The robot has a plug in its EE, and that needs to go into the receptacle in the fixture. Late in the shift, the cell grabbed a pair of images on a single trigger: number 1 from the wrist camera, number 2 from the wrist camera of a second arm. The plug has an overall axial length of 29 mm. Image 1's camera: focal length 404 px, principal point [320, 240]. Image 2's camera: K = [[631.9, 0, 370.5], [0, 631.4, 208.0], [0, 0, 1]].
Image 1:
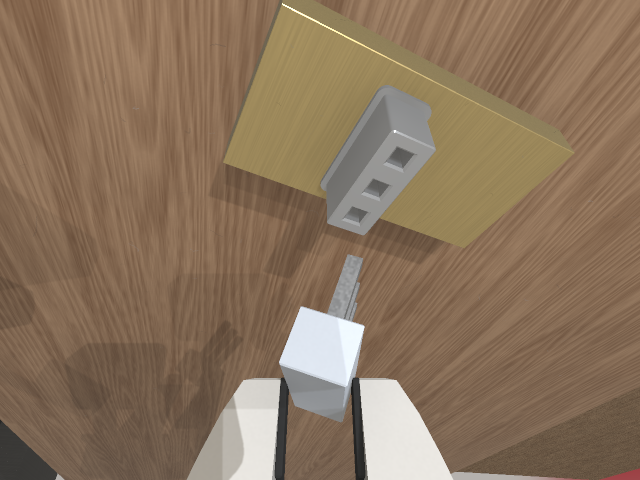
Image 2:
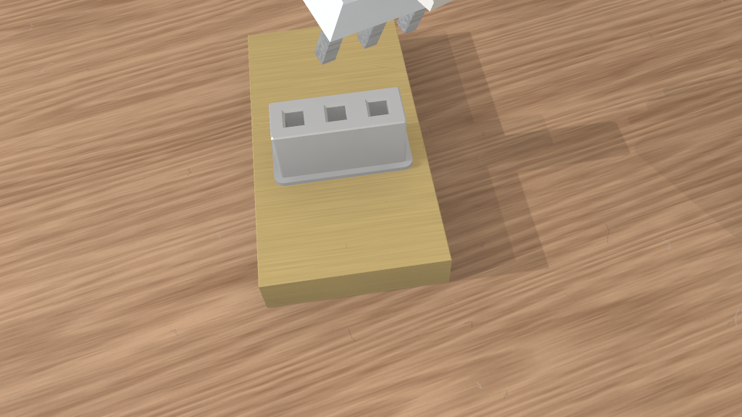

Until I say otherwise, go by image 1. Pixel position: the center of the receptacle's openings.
[376, 190]

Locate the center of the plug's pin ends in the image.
[352, 284]

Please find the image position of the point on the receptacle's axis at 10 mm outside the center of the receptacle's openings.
[380, 214]

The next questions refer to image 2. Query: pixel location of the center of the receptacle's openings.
[336, 111]

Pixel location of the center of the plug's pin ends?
[366, 40]

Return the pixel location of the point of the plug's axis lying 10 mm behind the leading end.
[377, 14]

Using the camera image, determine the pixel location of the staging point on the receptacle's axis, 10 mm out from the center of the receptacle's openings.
[333, 86]

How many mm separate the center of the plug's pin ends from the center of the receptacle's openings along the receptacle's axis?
28.4 mm

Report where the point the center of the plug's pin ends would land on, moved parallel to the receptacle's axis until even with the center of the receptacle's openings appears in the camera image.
[371, 119]

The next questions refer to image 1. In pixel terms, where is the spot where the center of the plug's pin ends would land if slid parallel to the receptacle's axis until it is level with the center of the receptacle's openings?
[347, 206]

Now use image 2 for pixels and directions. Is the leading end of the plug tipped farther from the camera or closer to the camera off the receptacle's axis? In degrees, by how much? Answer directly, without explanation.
12.8° farther

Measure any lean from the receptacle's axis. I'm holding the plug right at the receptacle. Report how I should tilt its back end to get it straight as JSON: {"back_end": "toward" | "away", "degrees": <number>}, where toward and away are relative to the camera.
{"back_end": "away", "degrees": 12.8}

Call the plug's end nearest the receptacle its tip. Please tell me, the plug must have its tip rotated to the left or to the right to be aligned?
To the right.

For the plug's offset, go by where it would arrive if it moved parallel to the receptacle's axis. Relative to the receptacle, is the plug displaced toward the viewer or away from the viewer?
Toward the viewer

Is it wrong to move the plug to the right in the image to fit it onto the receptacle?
Yes

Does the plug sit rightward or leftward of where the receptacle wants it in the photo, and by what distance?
Rightward, 9.5 mm

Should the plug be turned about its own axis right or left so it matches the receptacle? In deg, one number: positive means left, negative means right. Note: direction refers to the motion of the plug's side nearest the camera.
25.6

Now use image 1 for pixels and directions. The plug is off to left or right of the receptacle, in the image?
Left
